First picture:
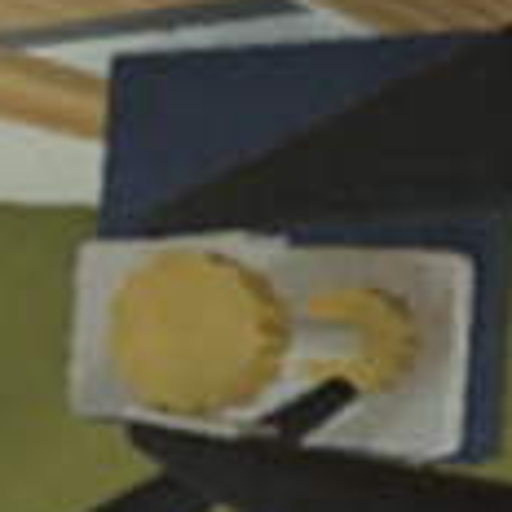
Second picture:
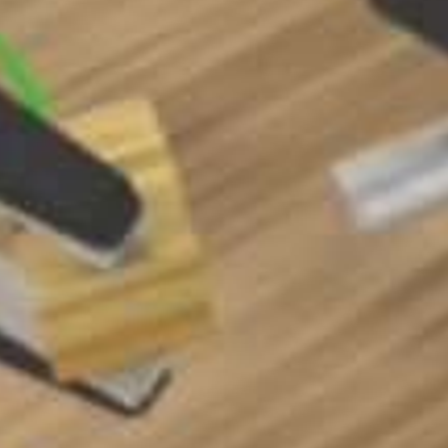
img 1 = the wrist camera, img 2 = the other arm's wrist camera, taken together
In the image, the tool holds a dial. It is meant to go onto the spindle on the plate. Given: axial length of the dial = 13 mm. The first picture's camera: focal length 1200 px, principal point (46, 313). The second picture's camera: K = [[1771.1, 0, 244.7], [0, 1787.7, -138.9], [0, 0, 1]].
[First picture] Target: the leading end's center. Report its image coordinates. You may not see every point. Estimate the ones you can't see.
(217, 335)

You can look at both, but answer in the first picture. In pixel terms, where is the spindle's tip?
(222, 334)

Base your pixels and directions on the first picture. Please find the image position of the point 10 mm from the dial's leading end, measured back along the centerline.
(190, 331)

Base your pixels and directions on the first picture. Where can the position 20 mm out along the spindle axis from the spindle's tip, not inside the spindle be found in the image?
(154, 331)

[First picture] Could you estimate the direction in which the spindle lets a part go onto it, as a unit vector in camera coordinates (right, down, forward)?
[0.55, 0.03, 0.84]

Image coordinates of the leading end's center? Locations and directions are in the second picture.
(179, 213)

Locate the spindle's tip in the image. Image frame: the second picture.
(341, 206)

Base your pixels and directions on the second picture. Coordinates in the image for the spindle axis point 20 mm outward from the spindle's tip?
(113, 300)

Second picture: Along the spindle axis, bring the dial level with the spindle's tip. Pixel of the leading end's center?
(315, 159)

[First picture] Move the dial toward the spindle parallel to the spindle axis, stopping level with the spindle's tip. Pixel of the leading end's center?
(256, 336)

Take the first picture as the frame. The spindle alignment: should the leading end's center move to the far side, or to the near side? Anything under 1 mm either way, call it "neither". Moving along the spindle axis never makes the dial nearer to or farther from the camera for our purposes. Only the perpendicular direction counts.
far side

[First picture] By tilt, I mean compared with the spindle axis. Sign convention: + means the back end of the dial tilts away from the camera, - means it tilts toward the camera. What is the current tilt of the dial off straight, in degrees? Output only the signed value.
-6

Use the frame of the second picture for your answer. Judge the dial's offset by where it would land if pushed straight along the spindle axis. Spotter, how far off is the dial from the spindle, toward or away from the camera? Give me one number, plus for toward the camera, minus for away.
-3 mm

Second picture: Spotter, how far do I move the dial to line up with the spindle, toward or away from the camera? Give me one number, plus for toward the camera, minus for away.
+3 mm
